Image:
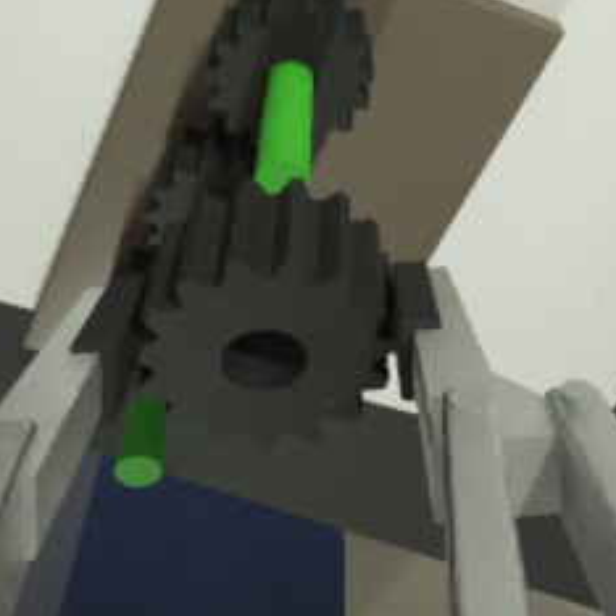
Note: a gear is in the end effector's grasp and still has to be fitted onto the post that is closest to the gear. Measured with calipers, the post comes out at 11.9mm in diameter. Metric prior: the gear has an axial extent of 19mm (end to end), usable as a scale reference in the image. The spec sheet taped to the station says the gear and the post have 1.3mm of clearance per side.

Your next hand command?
It's lined up and straight, so slide it straight on.
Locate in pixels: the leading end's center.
(272, 268)
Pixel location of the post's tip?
(281, 182)
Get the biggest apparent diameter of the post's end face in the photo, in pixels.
55
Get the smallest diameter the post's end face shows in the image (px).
43
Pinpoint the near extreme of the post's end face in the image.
(283, 160)
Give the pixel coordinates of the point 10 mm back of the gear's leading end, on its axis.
(268, 315)
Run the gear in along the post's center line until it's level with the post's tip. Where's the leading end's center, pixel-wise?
(280, 183)
